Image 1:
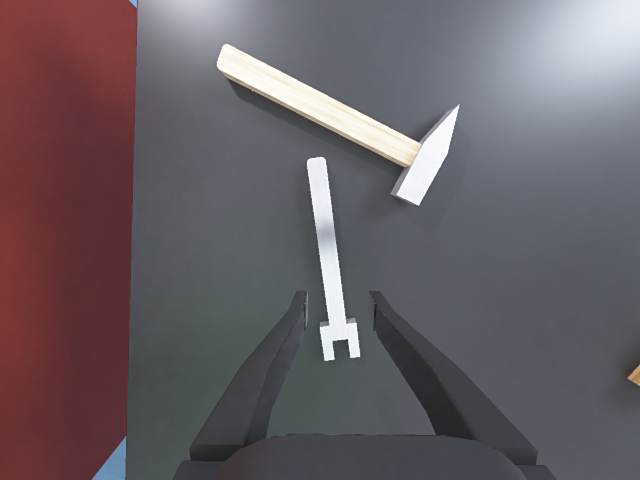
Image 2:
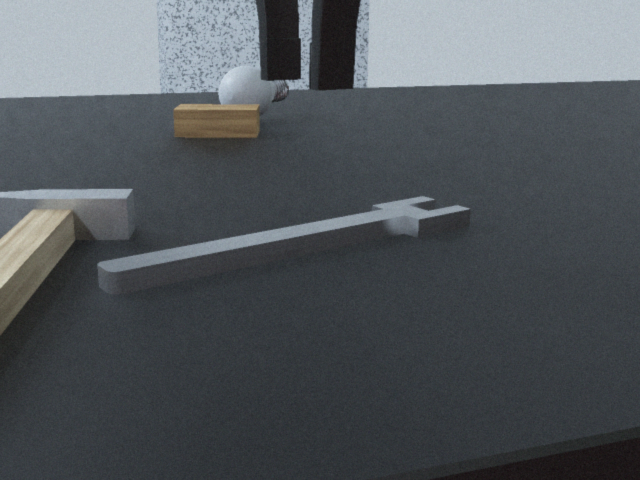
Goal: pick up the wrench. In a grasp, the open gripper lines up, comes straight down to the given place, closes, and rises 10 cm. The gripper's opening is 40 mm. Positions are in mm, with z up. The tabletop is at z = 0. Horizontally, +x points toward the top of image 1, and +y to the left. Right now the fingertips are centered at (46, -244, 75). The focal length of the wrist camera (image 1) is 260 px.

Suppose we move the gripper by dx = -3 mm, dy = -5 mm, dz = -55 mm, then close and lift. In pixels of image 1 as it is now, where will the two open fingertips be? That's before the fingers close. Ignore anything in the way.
(317, 278) and (363, 278)

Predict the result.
The fingers miss it, and close on air.

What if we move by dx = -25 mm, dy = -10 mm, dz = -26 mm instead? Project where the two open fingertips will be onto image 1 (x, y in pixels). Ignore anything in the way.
(323, 318) and (374, 319)

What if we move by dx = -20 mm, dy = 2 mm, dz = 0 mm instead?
(305, 331) and (365, 331)

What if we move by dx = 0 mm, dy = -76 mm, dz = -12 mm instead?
(417, 296) and (474, 296)

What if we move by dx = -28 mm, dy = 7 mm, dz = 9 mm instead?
(297, 349) and (358, 349)

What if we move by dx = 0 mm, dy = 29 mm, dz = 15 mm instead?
(257, 313) and (324, 314)

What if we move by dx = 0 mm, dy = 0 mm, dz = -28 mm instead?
(310, 286) and (362, 286)

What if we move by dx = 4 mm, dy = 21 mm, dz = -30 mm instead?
(282, 281) and (334, 281)

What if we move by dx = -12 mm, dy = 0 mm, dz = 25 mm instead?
(305, 341) and (374, 342)
